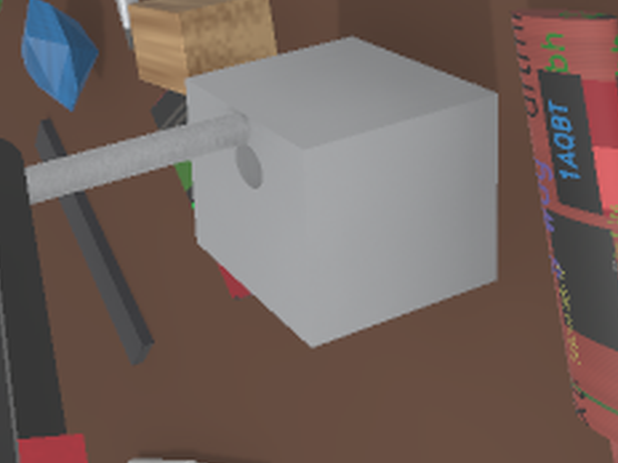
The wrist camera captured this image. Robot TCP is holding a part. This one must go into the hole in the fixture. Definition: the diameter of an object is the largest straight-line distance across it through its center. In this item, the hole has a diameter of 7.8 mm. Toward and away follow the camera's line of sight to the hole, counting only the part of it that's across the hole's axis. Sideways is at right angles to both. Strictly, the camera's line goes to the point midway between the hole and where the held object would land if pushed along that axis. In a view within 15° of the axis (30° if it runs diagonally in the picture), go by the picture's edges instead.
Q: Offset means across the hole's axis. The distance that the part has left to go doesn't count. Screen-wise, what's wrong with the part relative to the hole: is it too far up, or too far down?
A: It's too far up on the screen.
